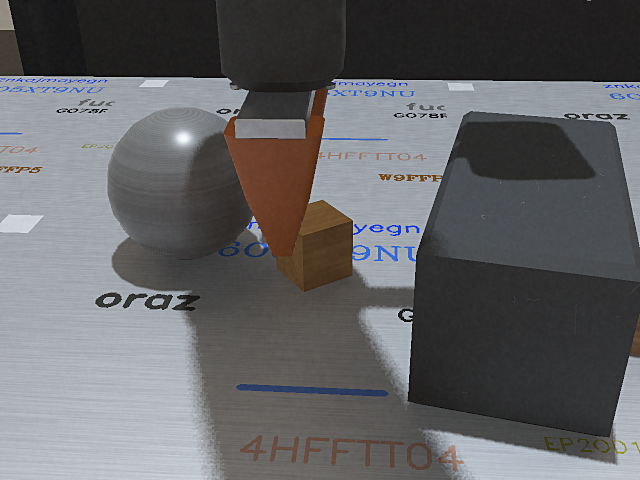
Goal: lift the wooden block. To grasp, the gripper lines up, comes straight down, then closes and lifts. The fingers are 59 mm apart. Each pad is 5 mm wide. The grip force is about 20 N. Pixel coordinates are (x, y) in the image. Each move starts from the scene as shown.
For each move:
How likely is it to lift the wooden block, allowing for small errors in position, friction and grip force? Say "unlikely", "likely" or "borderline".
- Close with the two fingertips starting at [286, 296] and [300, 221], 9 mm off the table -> borderline
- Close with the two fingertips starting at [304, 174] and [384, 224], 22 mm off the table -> unlikely
